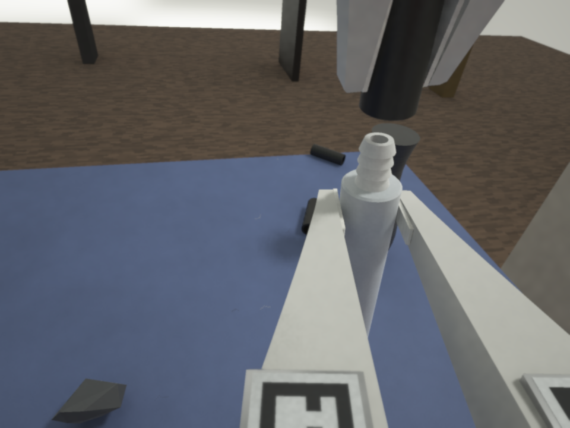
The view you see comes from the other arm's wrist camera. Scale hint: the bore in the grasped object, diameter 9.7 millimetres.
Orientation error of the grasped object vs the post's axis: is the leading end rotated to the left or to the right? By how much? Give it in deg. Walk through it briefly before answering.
Leading end at [387, 108]
20 mm back along its center line: [406, 12]
If it were straight, that would be at [403, 11]
The difference has a component of 2.3 px to the right
At about 5.21 px/mm, that's 2.3 / 5.21 = 0.4 mm
Its back end leans asin(0.4 / 20) = 1° that way, so its leading end points to the left
Answer: left, 1 degree

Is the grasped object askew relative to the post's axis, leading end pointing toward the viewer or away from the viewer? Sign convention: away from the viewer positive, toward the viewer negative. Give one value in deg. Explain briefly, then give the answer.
Leading end at [387, 108]
20 mm back along its center line: [406, 12]
If it were straight, that would be at [403, 11]
The difference has a component of 0.9 px toward the viewer
At about 0.98 px/mm, that's 0.9 / 0.98 = 0.9 mm
Its back end leans asin(0.9 / 20) = 3° that way, so its leading end points away from the viewer
Answer: 3

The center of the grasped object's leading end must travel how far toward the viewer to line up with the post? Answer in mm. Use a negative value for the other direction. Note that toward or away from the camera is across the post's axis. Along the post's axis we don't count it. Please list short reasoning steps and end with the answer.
Leading end at [387, 108], post at [379, 139]
Gap along the axis ≈ 8.6 mm
Pushed straight on, it lands at [381, 141]
Its miss has a component of 2.3 px toward the viewer
Scale that way ≈ 1.84 px/mm
Offset = 2.3 / 1.84 = 1.2 mm
Answer: -1.2

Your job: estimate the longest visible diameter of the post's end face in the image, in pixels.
30 px

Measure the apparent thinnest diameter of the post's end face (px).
13 px

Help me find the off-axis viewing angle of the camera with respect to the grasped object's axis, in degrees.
66 degrees

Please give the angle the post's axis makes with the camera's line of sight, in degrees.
64 degrees
